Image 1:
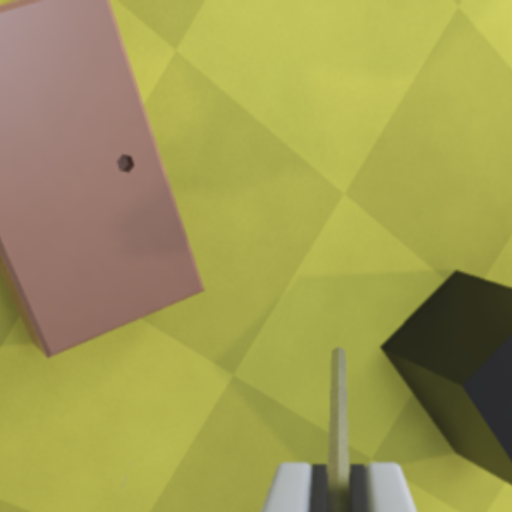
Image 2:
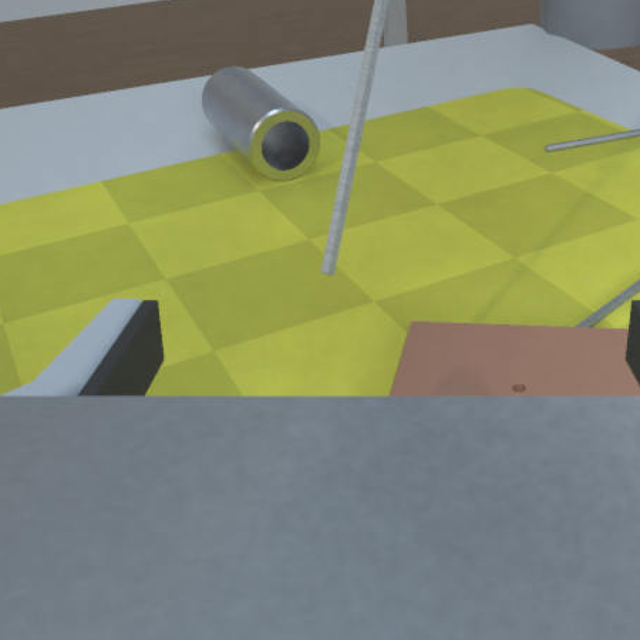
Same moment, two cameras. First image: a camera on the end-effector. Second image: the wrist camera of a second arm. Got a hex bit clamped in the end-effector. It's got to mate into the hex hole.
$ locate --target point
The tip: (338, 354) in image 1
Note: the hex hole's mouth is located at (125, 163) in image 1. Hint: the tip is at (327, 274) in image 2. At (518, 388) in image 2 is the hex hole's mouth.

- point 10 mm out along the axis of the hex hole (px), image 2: (519, 354)
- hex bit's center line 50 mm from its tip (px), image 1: (338, 437)
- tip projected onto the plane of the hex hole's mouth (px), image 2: (344, 422)
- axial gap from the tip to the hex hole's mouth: 40.4 mm

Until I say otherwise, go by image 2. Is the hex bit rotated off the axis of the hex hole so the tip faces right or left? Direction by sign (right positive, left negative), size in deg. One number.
-15

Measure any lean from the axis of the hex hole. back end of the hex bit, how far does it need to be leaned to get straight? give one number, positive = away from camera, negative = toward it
-27°

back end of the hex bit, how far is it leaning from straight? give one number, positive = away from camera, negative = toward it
+27°
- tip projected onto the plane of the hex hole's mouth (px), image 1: (253, 309)

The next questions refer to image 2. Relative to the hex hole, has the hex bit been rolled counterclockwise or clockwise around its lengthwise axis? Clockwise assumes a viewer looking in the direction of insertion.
clockwise

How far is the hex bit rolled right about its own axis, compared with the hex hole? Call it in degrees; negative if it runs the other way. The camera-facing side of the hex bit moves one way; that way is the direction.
-16
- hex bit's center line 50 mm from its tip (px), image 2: (373, 42)
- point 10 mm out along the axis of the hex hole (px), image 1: (141, 168)

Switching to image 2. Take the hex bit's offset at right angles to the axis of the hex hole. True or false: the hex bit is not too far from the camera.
True

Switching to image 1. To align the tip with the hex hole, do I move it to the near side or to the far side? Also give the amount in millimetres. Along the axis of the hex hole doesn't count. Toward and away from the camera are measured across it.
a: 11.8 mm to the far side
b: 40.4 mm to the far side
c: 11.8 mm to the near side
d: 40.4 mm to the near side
d

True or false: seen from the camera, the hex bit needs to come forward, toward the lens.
True
